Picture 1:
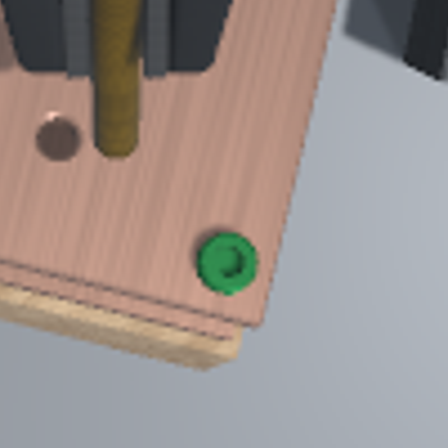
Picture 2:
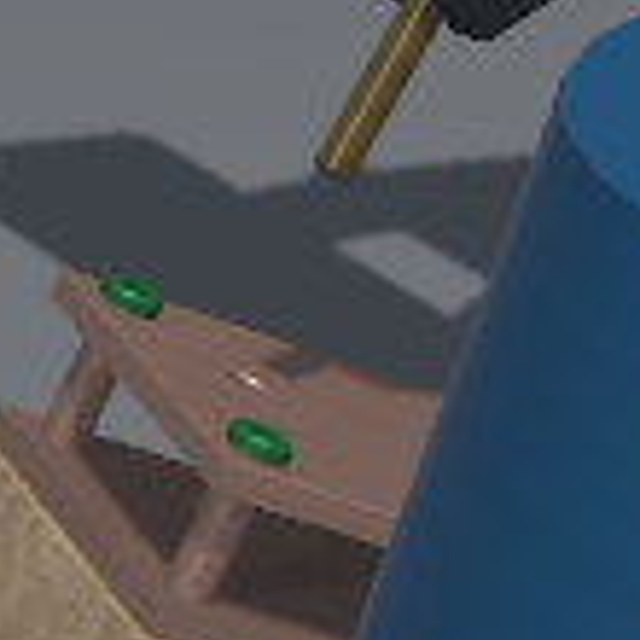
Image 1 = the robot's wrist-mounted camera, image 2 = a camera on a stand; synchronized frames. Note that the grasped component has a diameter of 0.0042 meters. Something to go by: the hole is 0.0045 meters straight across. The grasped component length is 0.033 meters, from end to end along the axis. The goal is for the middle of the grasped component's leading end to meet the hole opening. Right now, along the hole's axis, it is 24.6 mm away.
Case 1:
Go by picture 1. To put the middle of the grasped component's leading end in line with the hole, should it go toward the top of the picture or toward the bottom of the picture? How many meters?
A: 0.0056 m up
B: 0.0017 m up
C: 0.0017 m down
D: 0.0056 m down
A

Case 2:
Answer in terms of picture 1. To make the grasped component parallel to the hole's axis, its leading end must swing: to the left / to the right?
Left

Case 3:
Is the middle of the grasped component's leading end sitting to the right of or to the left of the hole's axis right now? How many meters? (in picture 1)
0.0031 m right

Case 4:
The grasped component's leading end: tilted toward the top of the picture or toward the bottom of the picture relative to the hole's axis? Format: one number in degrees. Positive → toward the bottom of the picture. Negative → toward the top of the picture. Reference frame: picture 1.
12
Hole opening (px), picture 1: (57, 137)
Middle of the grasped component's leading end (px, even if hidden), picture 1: (115, 139)
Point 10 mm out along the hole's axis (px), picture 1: (66, 115)
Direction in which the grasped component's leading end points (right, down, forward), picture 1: [0.00, 0.24, 0.97]
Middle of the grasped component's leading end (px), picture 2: (330, 174)
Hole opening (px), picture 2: (248, 383)
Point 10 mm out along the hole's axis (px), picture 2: (290, 297)
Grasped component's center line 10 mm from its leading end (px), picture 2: (380, 87)
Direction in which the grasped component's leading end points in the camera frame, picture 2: [-0.50, 0.87, -0.02]
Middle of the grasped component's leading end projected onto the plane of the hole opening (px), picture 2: (226, 389)
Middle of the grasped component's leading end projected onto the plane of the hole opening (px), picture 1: (86, 189)

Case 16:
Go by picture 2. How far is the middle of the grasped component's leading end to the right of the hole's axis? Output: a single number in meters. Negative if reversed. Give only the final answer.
-0.0017

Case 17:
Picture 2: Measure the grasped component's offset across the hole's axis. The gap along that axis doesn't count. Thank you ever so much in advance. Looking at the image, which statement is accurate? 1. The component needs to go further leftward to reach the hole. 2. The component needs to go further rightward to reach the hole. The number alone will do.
2
